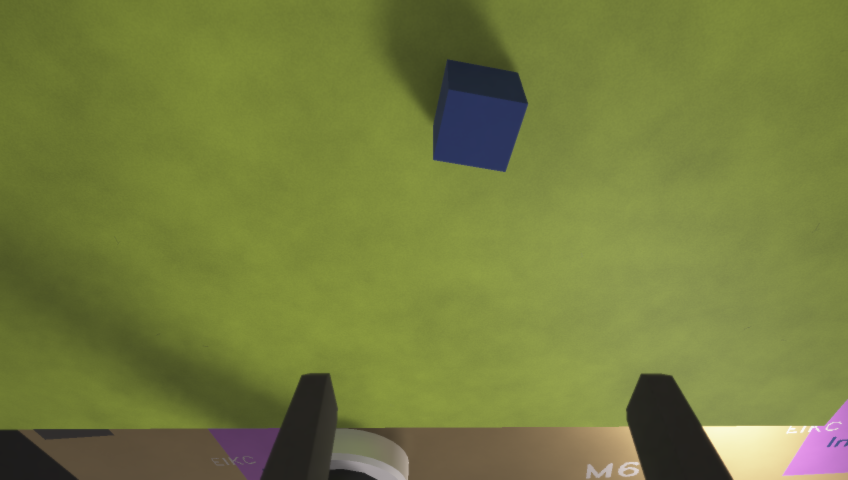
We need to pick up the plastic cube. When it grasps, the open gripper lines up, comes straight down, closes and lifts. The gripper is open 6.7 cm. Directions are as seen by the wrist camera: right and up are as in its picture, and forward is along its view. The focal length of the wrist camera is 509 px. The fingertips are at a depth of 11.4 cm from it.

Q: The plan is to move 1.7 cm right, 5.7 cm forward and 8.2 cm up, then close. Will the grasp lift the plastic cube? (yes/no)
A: yes

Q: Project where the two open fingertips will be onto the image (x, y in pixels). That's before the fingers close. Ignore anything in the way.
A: [414, 99] and [615, 97]

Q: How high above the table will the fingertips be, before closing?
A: 1.9 cm

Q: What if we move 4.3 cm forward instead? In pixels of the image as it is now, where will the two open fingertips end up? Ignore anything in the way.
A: [358, 349] and [575, 349]

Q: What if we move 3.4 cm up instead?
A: [336, 240] and [635, 239]
